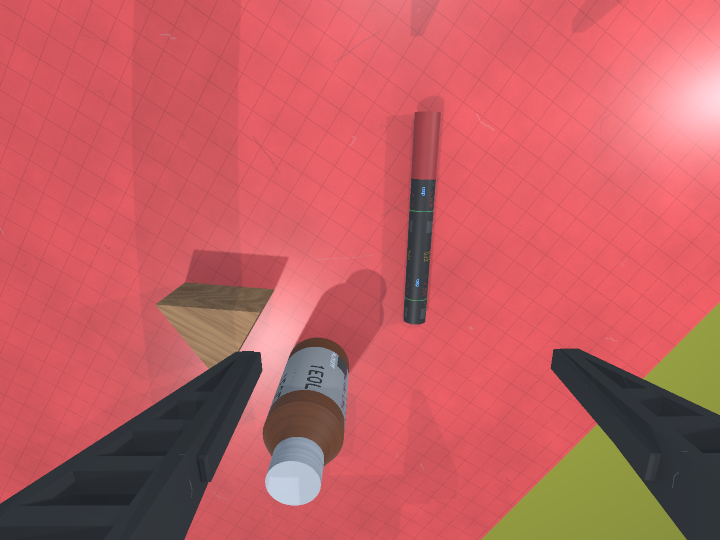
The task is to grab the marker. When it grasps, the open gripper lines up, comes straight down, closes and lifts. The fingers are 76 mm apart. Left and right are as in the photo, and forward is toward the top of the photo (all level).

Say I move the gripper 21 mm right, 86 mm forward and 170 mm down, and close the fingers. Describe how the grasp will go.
The fingers miss it, and close on air.
